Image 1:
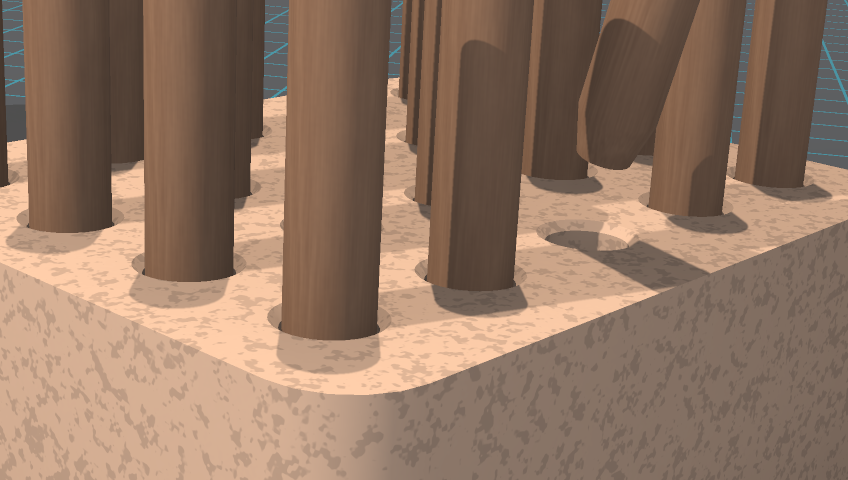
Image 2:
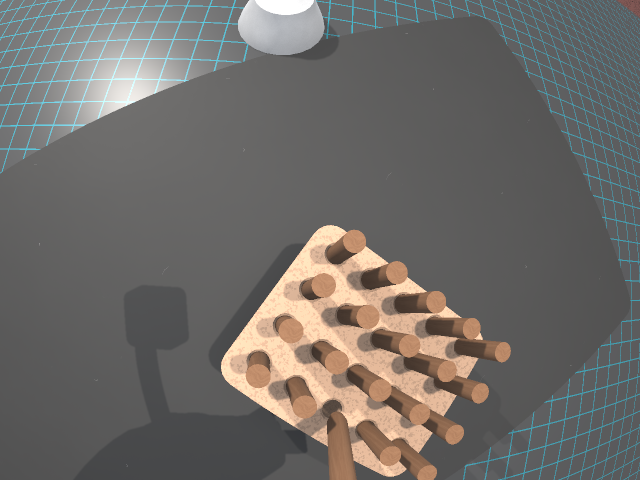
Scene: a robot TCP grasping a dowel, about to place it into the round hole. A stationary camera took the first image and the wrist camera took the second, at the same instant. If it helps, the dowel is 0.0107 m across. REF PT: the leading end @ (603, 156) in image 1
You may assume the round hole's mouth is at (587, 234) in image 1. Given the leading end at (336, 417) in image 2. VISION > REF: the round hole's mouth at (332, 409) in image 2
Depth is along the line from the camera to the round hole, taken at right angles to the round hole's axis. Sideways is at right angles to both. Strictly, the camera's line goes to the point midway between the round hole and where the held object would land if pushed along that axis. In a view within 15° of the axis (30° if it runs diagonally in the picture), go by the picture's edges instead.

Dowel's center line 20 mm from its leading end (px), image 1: (649, 17)
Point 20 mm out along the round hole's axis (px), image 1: (600, 89)
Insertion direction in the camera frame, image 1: [-0.05, 0.95, 0.30]
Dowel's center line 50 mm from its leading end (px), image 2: (342, 474)
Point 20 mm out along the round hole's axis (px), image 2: (339, 420)
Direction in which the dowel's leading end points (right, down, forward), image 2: [-0.02, 0.00, 1.00]
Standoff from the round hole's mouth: 11 mm
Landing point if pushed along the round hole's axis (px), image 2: (332, 411)
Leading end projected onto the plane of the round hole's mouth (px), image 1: (596, 235)
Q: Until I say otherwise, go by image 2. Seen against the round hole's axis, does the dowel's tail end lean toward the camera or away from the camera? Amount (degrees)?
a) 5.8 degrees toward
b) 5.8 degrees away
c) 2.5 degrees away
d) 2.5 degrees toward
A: b
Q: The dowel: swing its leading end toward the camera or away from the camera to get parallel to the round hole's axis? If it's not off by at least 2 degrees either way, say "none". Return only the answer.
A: Away
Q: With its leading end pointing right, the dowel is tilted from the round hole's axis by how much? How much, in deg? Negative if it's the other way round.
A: 13.4
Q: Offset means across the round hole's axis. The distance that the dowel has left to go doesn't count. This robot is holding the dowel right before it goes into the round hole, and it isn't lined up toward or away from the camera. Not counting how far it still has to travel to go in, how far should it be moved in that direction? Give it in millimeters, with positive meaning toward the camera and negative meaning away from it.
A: +1 mm
